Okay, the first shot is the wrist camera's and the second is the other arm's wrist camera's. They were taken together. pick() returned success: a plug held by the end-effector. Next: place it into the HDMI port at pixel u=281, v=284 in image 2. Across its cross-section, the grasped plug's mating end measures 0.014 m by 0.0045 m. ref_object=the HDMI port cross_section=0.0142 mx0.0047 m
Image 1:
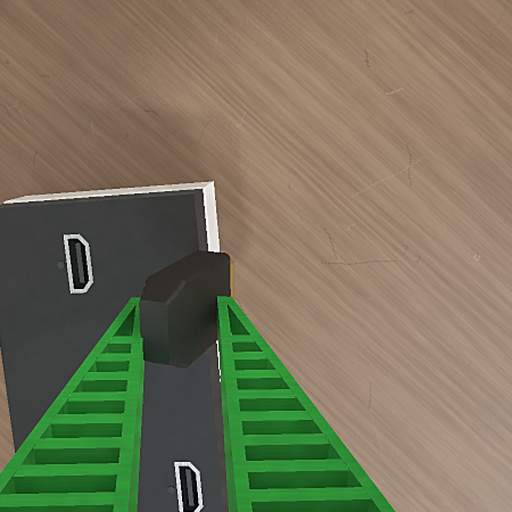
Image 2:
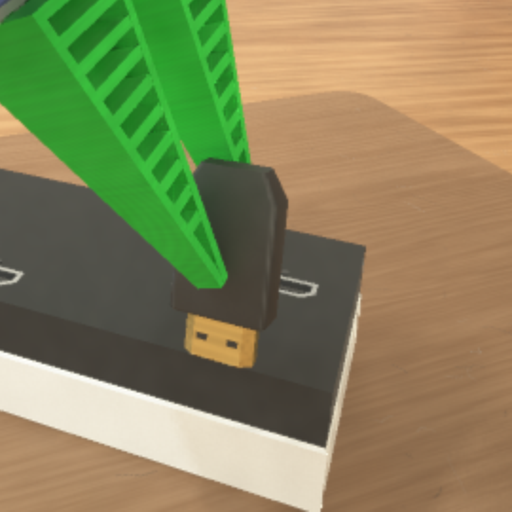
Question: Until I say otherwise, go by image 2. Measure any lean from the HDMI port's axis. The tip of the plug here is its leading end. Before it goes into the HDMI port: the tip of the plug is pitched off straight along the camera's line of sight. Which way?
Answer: Toward the lens

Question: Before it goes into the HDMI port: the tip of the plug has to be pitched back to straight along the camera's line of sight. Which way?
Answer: Away from the lens

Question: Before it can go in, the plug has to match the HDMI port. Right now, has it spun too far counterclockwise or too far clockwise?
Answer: clockwise

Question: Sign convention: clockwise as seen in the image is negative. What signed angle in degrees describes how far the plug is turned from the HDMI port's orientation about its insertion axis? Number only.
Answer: -5

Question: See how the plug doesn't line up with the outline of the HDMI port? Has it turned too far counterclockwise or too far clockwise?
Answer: clockwise

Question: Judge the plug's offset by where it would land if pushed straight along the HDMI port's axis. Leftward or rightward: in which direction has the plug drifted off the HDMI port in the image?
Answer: Leftward

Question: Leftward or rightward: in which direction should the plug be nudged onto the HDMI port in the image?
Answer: Rightward

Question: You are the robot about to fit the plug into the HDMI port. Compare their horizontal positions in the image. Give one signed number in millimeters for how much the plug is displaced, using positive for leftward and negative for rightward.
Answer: +12 mm

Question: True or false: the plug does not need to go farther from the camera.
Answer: False
